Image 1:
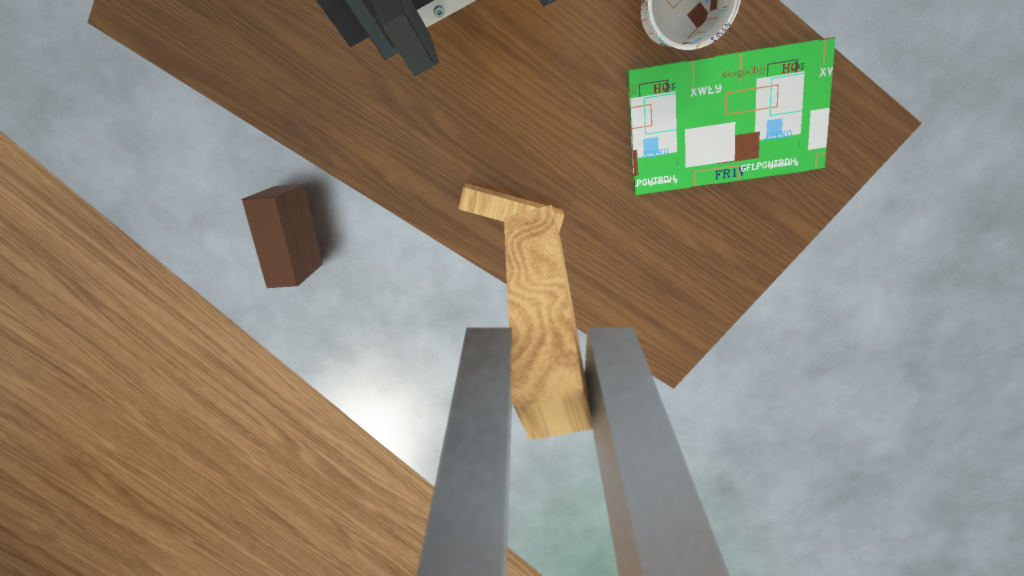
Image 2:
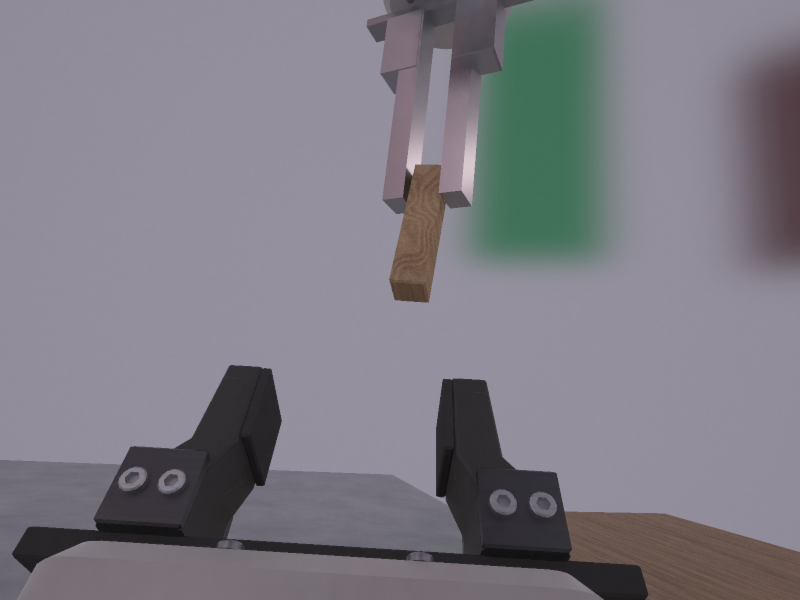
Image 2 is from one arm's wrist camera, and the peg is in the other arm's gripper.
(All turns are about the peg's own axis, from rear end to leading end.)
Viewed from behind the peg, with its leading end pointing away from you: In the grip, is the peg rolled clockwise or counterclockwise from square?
Counterclockwise
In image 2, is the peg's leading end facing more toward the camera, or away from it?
Toward
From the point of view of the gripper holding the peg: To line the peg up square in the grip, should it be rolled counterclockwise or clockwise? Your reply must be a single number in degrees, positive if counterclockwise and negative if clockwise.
-14
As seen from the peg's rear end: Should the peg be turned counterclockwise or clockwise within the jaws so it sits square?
Clockwise
